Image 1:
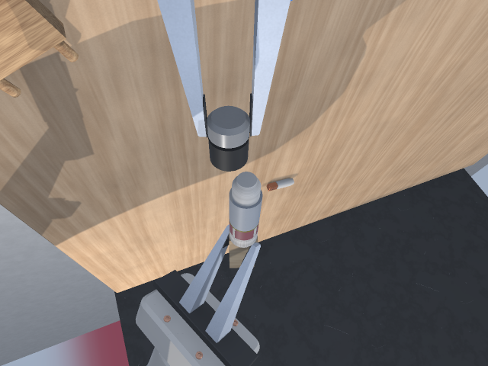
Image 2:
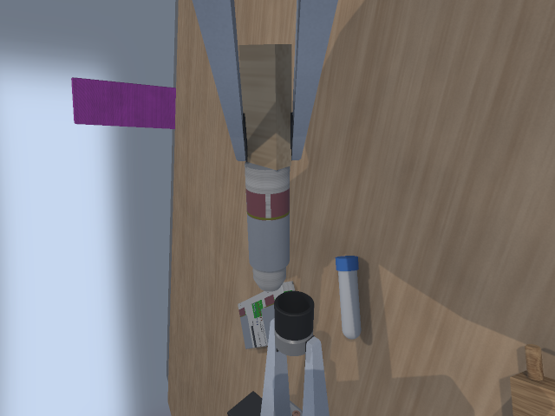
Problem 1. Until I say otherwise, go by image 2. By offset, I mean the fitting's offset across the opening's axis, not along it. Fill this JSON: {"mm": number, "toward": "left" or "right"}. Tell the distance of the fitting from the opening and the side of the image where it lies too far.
{"mm": 10, "toward": "left"}

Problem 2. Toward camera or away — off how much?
1 mm away from the camera.

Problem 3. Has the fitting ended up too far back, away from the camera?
Yes

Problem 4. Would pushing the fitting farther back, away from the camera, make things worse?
Yes
